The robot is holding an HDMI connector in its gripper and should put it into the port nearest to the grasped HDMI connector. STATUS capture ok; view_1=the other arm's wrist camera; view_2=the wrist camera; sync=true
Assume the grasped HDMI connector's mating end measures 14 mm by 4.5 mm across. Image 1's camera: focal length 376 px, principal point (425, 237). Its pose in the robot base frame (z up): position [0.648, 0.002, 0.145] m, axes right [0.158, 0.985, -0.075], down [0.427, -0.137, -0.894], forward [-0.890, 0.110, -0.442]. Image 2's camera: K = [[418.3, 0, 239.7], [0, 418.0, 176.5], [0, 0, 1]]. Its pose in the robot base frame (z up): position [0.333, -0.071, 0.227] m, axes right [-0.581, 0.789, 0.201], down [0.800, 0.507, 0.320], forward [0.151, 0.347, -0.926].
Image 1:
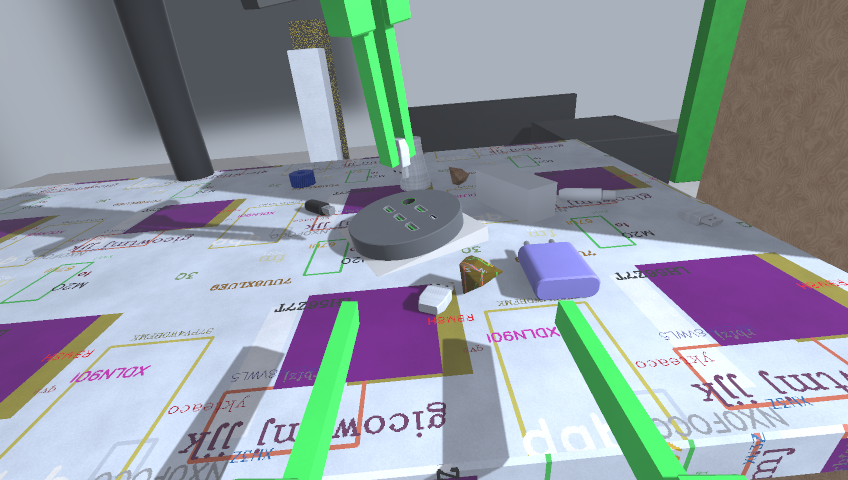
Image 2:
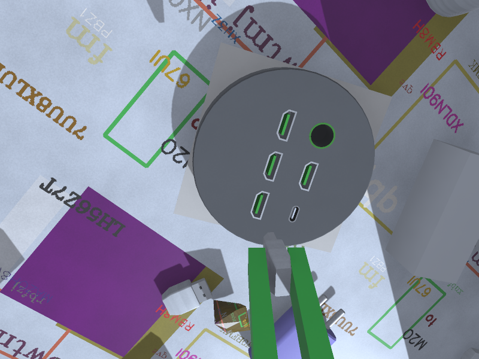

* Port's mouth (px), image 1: (411, 226)
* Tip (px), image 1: (400, 176)
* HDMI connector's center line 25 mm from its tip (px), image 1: (396, 143)
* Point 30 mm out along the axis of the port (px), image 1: (403, 192)
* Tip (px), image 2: (267, 245)
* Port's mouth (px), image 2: (259, 204)
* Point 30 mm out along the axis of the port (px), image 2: (266, 226)
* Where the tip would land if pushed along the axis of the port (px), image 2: (257, 210)
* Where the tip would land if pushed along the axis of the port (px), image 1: (413, 228)
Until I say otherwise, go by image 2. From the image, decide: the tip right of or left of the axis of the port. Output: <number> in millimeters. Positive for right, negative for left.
-2.0
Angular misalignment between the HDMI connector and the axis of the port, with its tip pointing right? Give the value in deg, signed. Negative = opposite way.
-3
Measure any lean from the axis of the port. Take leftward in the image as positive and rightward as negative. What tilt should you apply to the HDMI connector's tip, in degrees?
-3°
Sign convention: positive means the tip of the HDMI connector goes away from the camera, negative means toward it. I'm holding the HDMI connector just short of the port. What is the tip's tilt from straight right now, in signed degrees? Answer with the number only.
-5
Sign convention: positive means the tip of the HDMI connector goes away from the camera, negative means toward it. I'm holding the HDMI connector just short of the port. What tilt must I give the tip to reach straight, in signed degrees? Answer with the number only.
5
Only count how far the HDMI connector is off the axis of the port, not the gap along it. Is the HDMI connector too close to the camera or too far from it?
Too far
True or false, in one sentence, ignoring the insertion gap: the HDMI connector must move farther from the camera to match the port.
False, it must not move farther from the camera.
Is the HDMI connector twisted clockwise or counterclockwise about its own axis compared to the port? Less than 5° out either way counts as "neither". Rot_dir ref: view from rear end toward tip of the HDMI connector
Counterclockwise
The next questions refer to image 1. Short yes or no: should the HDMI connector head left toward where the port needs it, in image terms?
Yes
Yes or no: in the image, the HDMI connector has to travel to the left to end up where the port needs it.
Yes
